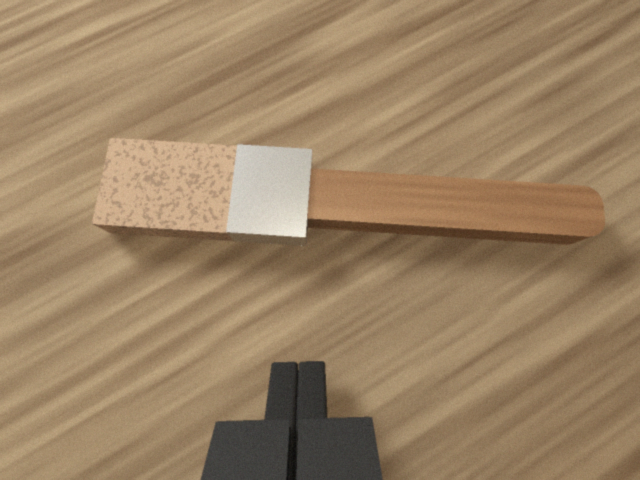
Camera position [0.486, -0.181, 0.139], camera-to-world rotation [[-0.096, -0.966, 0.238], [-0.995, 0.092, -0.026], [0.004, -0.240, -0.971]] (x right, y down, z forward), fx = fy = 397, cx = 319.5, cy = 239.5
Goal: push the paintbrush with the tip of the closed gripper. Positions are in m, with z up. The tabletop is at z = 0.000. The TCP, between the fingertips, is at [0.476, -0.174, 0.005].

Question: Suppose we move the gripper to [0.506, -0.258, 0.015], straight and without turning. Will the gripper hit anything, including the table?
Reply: No

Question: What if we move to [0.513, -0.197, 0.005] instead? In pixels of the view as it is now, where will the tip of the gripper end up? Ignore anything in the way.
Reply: [357, 250]
